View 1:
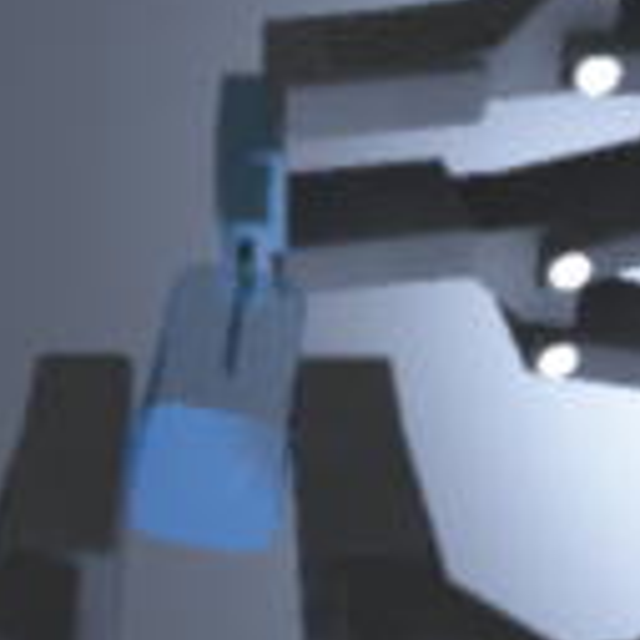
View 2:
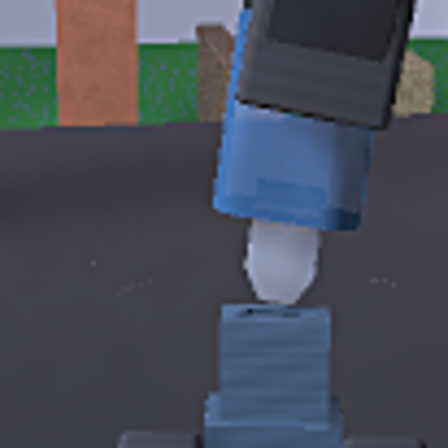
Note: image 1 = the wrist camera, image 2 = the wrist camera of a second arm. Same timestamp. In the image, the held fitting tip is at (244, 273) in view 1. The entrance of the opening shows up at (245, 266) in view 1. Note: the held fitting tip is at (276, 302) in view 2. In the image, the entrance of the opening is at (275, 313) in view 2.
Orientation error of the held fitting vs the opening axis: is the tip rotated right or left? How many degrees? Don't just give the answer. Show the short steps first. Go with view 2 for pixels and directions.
Tip at (276, 302)
10 mm back along its center line: (289, 209)
If it were straight, that would be at (278, 209)
The difference has a component of 10.7 px right
At about 9.5 px/mm, that's 10.7 / 9.5 = 1.1 mm
Its rear end leans asin(1.1 / 10) = 6° that way, so its tip points left
=> 6° left
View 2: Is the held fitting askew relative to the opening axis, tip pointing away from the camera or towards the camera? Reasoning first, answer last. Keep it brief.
Tip at (276, 302)
10 mm back along its center line: (289, 209)
If it were straight, that would be at (278, 209)
The difference has a component of 1.4 px away from the camera
At about 2.28 px/mm, that's 1.4 / 2.28 = 0.6 mm
Its rear end leans asin(0.6 / 10) = 3° that way, so its tip points towards the camera
=> towards
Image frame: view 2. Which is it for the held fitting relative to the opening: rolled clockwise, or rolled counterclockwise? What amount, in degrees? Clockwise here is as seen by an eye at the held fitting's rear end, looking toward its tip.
7° clockwise
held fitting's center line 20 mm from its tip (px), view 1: (221, 400)
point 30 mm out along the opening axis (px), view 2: (282, 31)
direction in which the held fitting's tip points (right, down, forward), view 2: [-0.14, 0.99, 0.05]
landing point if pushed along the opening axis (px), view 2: (276, 313)
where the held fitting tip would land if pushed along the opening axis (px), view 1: (245, 266)
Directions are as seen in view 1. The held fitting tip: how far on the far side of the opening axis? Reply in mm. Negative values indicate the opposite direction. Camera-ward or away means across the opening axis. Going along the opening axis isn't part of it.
0.0
